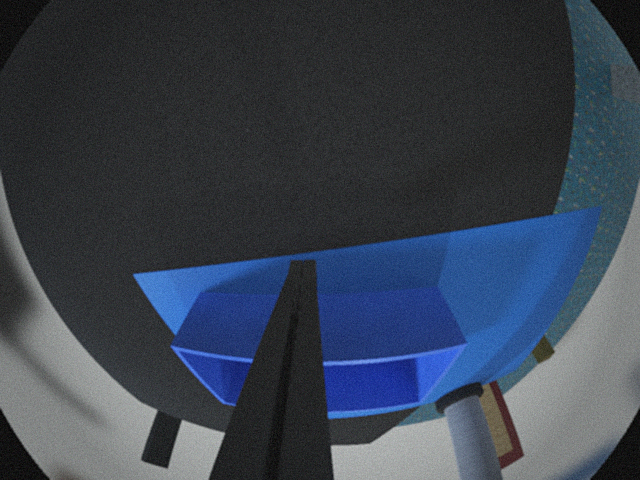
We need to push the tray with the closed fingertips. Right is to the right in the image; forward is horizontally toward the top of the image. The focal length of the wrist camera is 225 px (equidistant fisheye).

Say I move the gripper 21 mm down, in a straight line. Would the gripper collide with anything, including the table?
No.
